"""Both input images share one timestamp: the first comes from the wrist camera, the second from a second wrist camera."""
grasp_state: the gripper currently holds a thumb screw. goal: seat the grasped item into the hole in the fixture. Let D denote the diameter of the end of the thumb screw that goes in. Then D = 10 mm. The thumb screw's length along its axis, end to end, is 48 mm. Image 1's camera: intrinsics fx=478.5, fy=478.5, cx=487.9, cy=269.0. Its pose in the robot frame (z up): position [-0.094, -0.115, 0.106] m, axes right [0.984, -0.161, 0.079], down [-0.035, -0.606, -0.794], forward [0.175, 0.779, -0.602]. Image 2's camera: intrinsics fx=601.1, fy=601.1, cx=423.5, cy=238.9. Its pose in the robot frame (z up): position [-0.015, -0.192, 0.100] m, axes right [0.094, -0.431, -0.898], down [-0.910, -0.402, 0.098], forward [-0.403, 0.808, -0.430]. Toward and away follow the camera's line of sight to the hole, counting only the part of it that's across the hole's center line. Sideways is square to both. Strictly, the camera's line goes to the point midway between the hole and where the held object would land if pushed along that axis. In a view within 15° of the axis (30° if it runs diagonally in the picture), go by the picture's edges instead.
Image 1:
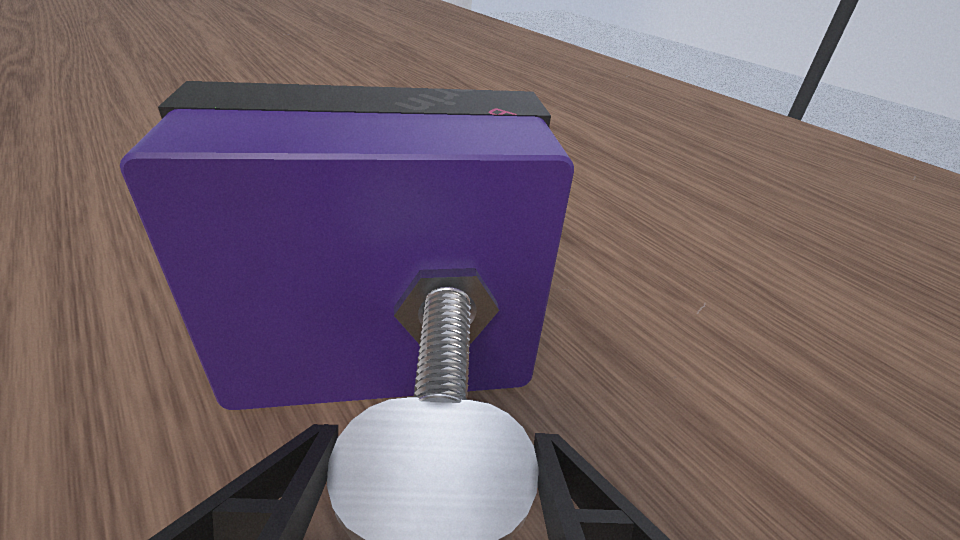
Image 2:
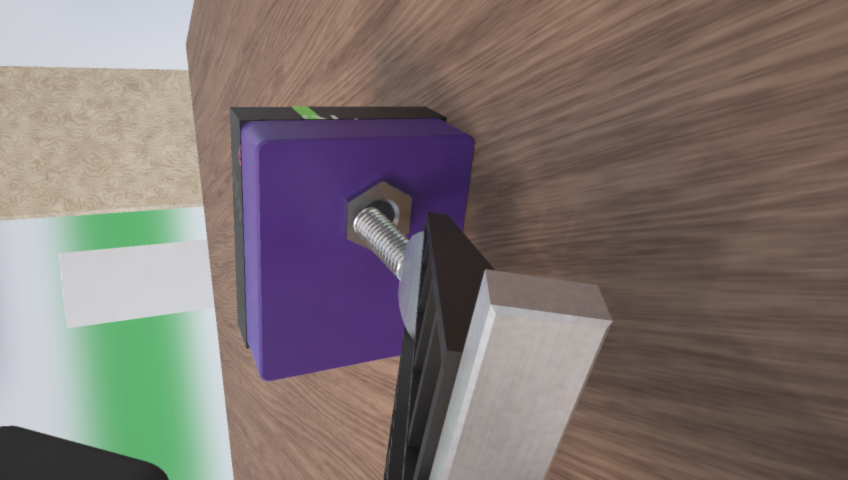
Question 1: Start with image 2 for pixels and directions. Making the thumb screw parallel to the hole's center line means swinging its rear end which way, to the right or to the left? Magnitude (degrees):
left, 0.2°

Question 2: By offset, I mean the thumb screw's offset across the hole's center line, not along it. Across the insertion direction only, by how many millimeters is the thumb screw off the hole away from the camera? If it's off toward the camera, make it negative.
-2.9 mm

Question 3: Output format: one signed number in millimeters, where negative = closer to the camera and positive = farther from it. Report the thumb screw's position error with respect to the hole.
-2.9

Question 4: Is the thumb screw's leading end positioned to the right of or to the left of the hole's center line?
left

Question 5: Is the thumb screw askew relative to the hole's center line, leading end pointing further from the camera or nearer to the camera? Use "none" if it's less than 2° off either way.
nearer

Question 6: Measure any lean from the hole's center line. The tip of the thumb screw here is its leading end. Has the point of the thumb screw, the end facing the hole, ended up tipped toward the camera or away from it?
Toward the camera
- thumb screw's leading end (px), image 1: (448, 301)
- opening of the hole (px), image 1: (447, 313)
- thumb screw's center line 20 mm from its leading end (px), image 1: (441, 382)
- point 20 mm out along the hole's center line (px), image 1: (457, 383)
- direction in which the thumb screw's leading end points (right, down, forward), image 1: [0.00, -0.71, 0.70]
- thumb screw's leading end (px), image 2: (367, 221)
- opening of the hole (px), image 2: (379, 218)
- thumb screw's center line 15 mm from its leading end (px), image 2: (392, 247)
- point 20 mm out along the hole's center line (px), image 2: (406, 245)
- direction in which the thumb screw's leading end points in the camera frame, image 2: [-0.54, -0.51, 0.67]
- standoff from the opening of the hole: 1.0 mm
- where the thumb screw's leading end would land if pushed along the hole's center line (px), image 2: (366, 219)
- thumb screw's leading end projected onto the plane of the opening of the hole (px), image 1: (447, 298)
